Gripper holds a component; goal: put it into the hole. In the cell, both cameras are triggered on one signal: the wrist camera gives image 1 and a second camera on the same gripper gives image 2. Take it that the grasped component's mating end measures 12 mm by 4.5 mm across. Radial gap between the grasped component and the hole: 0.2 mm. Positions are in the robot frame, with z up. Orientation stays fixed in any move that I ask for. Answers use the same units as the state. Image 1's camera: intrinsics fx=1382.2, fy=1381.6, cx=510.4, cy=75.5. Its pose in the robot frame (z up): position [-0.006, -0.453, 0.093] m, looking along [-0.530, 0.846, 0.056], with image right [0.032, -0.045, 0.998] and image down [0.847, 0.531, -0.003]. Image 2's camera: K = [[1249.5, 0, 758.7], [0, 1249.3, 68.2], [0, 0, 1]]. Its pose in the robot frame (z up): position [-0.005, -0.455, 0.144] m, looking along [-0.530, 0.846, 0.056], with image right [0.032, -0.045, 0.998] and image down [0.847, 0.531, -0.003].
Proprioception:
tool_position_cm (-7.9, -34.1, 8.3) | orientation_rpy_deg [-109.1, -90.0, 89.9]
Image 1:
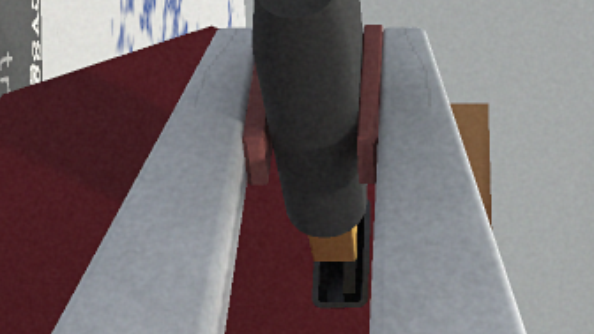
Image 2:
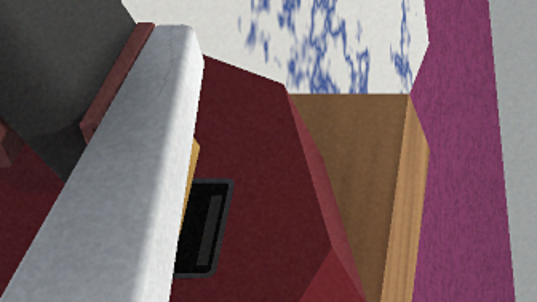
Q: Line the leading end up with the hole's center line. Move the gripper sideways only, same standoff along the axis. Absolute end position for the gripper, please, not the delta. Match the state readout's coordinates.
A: (-7.9, -34.1, 8.3)

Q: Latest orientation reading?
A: [-109.1, -90.0, 89.9]

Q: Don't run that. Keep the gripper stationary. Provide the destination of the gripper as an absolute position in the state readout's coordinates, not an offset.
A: (-7.9, -34.1, 8.3)
